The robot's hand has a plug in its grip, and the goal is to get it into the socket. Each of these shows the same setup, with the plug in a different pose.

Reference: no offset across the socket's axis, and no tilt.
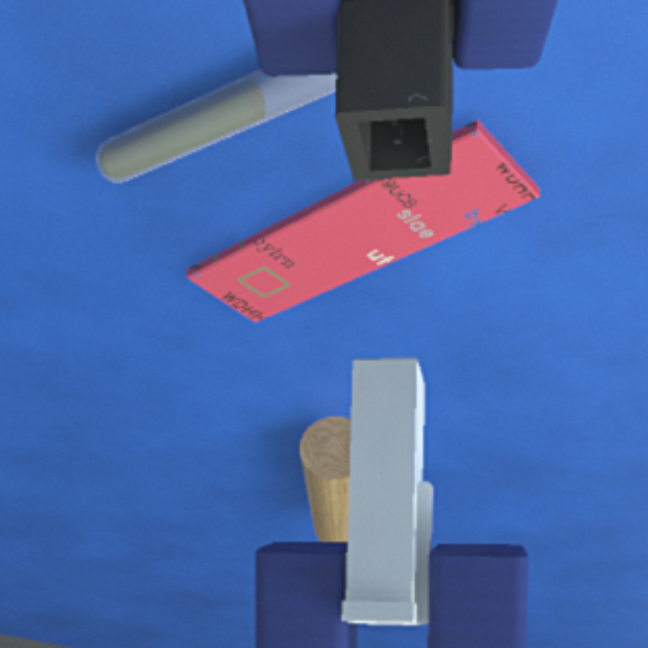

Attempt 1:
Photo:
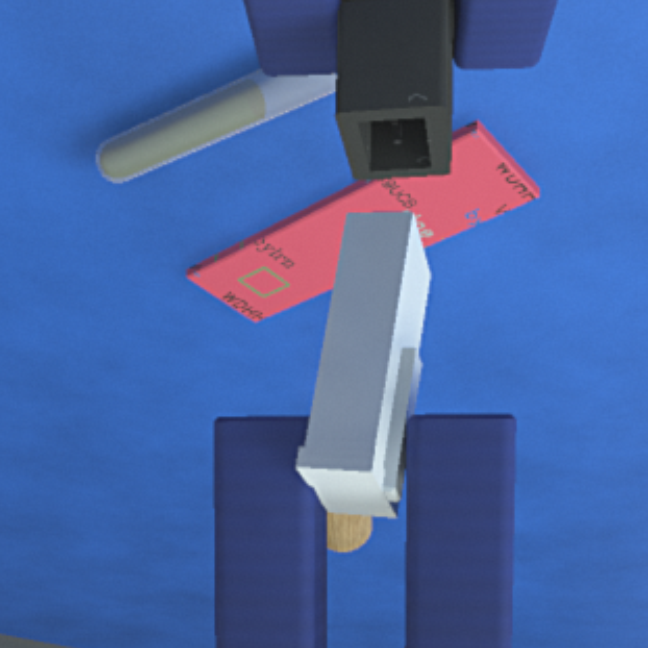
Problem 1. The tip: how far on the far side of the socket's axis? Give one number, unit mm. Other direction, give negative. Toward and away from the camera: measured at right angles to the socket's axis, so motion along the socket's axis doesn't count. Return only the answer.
-8
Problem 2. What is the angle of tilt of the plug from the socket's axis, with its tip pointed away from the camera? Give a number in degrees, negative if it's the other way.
11
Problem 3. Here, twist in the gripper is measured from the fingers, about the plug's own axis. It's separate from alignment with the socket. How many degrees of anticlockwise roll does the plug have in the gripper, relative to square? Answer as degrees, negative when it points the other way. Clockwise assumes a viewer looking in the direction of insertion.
5
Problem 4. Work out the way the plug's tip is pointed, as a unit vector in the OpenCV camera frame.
[0.17, -0.96, 0.24]

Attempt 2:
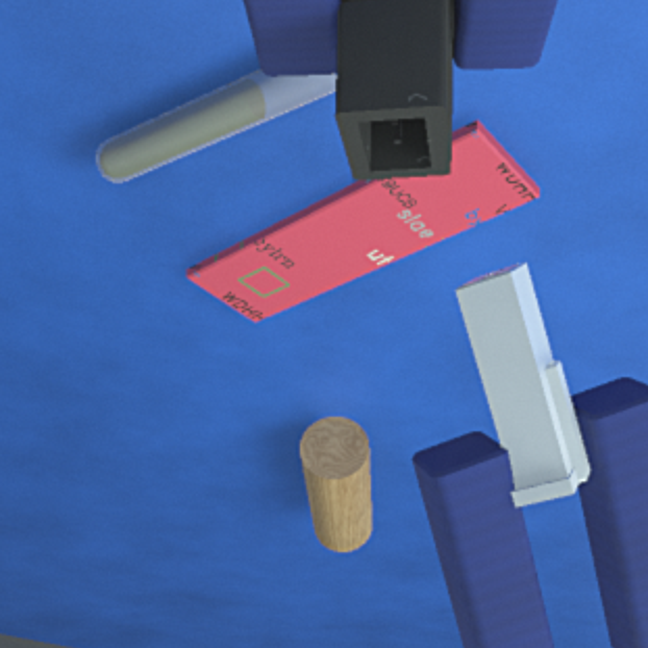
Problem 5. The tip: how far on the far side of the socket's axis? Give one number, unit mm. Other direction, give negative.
14
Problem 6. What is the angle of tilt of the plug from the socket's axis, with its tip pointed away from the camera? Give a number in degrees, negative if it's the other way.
-21
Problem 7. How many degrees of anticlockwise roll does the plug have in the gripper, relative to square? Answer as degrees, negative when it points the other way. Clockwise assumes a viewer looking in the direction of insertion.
30
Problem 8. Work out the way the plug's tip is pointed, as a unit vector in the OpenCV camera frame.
[-0.33, -0.92, -0.22]

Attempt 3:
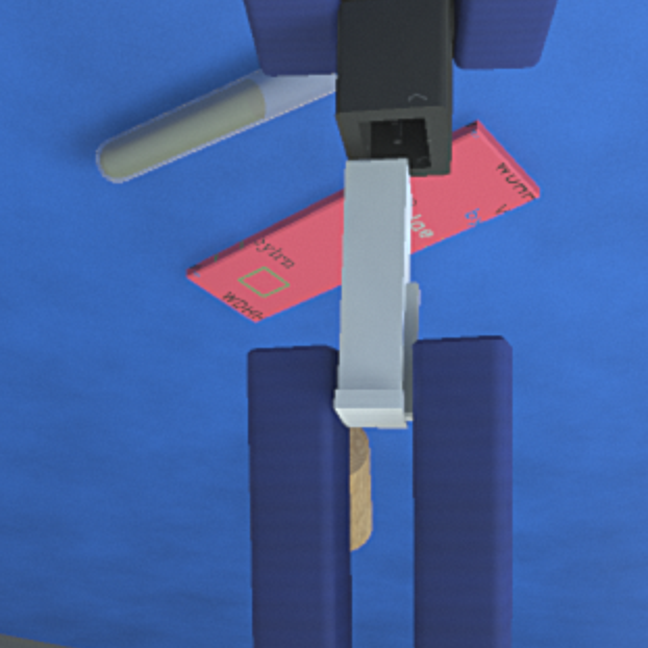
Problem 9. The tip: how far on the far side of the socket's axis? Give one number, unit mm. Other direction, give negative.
3
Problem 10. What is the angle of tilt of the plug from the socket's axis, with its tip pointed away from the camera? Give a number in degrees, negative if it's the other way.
-2
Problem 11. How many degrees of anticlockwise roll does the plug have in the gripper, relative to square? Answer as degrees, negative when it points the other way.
-8
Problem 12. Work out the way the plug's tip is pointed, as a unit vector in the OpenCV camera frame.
[0.03, -1.00, 0.03]

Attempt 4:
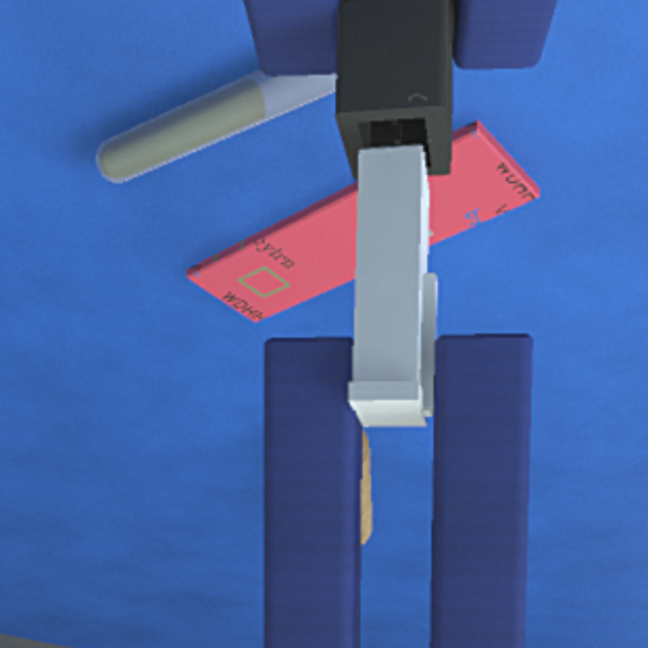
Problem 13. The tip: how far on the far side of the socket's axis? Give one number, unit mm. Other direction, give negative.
0
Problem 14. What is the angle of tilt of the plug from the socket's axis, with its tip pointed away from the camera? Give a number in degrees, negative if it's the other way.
0
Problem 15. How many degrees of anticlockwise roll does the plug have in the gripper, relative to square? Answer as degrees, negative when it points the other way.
2
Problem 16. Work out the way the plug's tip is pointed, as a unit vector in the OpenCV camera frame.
[0.03, -1.00, 0.07]

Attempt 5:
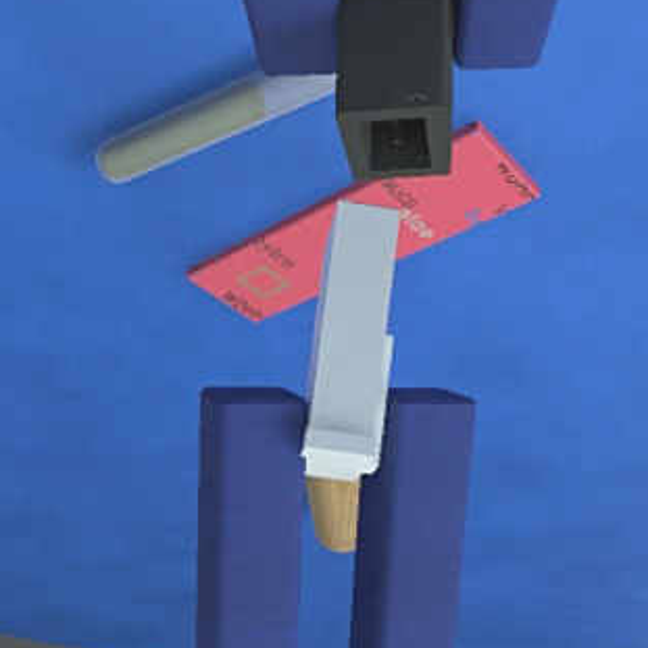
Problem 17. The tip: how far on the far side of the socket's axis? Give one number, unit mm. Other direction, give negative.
1
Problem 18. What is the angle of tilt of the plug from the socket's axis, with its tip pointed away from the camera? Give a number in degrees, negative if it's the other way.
4
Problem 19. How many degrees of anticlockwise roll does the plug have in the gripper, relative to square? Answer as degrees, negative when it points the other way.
10
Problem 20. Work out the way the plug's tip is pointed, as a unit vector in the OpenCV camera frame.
[0.13, -0.98, 0.13]

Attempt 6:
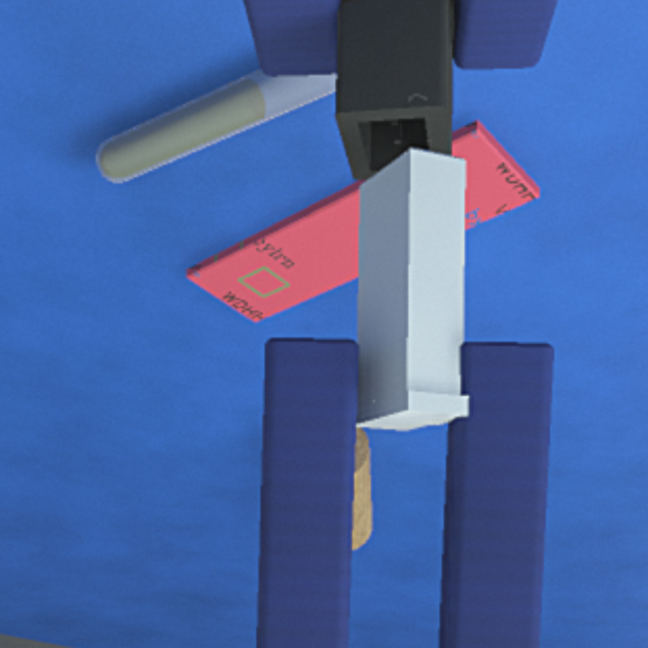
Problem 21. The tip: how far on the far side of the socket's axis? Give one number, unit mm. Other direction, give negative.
-1
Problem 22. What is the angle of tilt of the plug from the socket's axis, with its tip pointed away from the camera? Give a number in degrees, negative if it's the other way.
-3
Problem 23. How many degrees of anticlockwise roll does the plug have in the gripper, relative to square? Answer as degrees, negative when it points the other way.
-27
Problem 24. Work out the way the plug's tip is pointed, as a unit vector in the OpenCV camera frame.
[0.02, -1.00, 0.01]

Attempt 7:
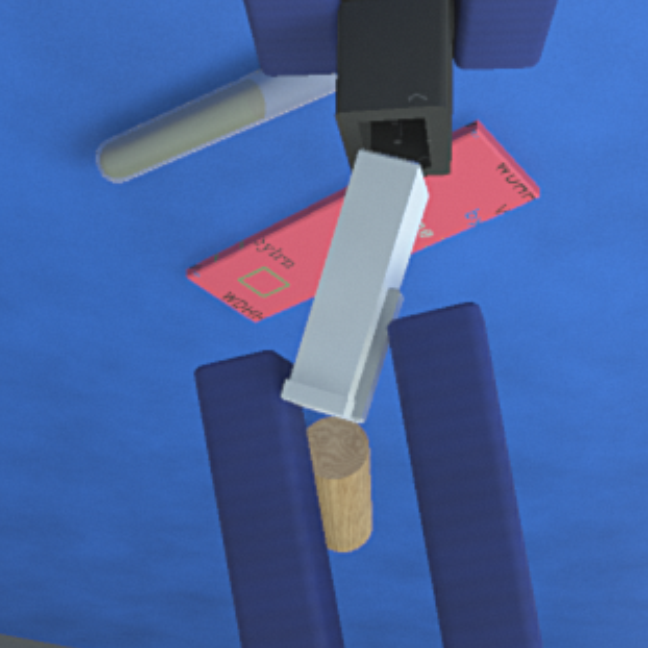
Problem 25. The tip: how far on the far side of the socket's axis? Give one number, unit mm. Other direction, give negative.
0
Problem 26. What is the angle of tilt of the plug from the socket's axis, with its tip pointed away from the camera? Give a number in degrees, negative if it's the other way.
-10
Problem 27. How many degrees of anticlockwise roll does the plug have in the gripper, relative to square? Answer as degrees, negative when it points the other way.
-2
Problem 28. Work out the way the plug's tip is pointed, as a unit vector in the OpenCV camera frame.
[0.29, -0.95, -0.13]
